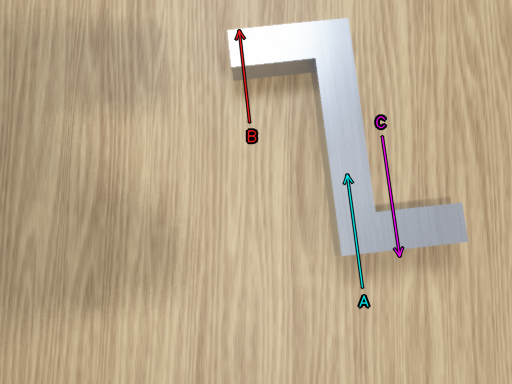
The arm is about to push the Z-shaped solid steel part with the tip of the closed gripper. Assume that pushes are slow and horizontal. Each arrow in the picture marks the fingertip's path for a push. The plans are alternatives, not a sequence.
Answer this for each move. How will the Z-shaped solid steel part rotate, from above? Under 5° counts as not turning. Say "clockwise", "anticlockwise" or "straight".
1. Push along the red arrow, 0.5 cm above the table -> clockwise
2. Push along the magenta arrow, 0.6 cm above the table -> clockwise
